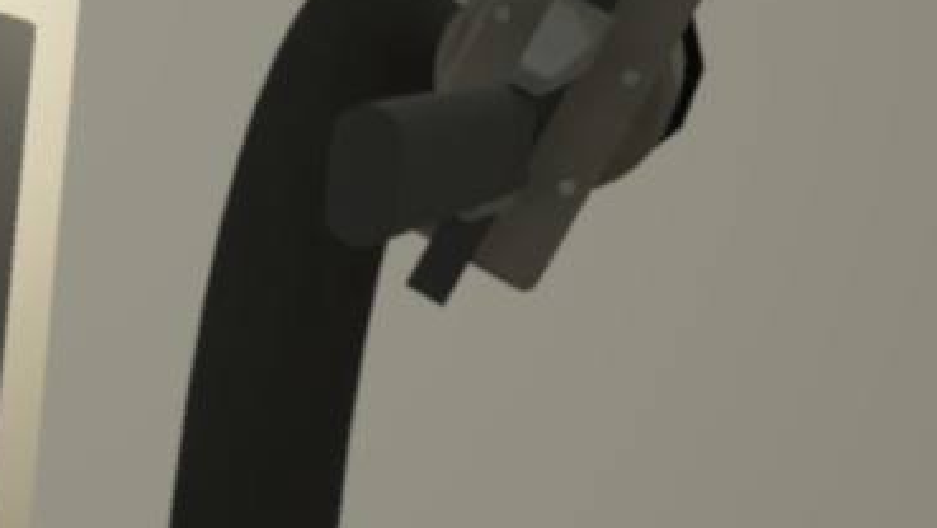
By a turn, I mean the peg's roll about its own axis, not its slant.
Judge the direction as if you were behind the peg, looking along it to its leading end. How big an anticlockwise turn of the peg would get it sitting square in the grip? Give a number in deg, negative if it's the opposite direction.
23
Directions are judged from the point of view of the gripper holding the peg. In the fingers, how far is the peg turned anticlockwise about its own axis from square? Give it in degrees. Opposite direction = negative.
-23
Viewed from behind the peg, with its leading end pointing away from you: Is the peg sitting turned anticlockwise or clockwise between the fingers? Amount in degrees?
Clockwise, 23 deg
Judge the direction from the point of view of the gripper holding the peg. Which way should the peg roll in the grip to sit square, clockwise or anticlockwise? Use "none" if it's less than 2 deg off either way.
Anticlockwise
